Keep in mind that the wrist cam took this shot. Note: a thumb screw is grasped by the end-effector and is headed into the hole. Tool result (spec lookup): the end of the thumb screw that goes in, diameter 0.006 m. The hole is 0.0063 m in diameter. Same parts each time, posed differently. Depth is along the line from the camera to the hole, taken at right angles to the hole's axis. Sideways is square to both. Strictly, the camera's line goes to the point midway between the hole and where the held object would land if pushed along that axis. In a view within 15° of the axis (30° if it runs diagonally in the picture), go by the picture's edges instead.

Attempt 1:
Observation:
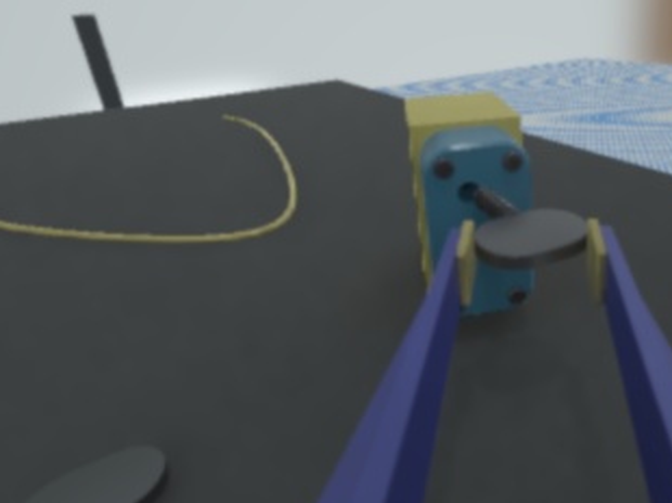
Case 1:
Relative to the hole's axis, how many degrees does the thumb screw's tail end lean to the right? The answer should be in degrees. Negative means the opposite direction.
13
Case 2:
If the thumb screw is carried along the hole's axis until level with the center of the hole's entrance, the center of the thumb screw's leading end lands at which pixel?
(482, 196)

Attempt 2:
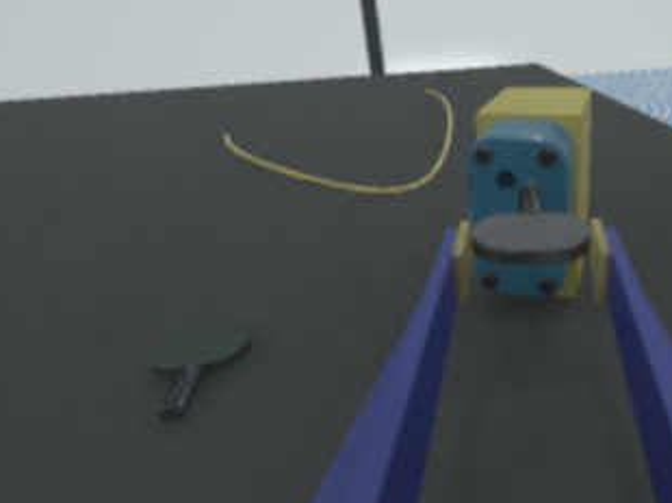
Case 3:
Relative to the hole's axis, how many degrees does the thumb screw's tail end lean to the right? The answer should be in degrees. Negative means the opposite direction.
10
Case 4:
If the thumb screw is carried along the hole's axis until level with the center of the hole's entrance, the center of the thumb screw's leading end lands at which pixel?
(534, 183)

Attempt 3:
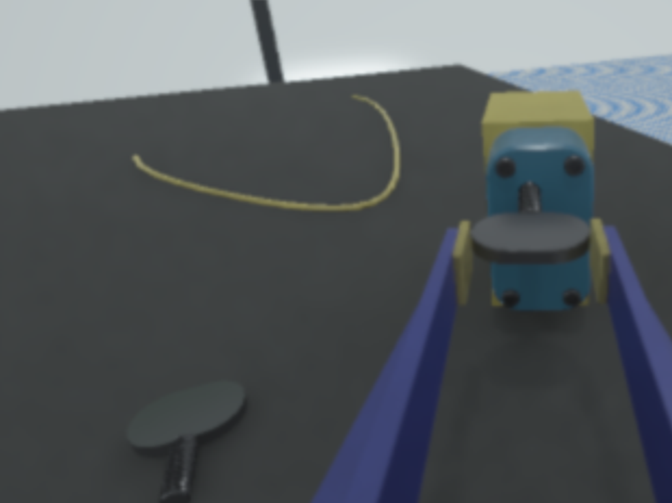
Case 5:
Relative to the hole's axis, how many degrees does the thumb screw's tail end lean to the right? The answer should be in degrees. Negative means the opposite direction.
0
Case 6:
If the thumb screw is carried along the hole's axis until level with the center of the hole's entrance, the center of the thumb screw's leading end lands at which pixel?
(529, 192)

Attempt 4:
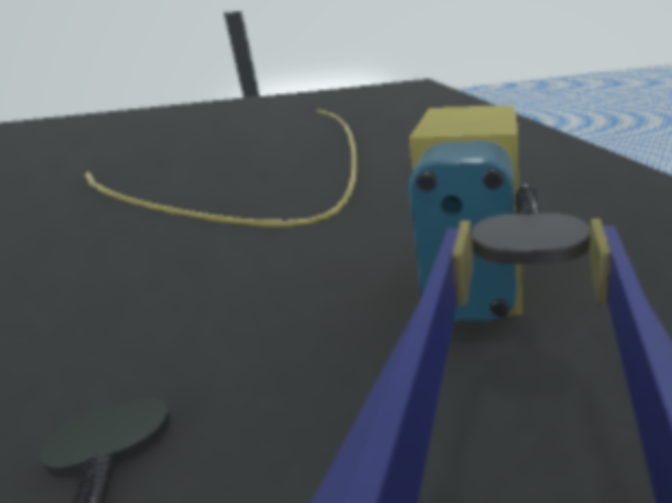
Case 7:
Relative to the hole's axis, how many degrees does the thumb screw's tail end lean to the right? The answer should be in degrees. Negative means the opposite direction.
0
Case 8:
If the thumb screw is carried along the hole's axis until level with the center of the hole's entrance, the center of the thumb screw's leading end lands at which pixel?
(525, 193)

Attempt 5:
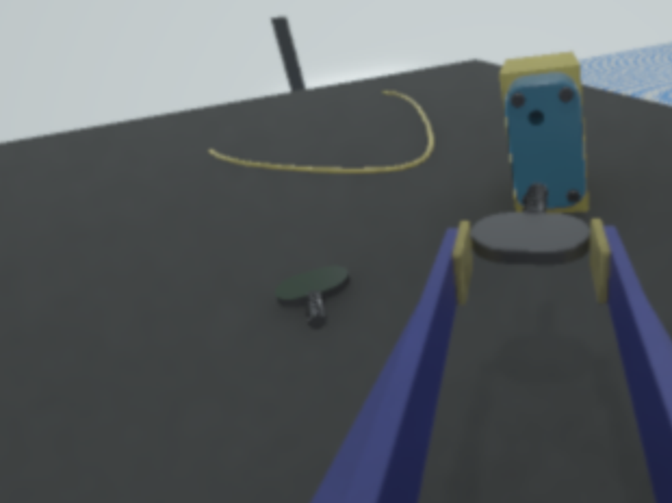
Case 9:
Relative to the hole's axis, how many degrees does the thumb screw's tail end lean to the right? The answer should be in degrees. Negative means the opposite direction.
-4
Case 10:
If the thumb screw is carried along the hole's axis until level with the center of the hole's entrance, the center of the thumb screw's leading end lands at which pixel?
(536, 130)
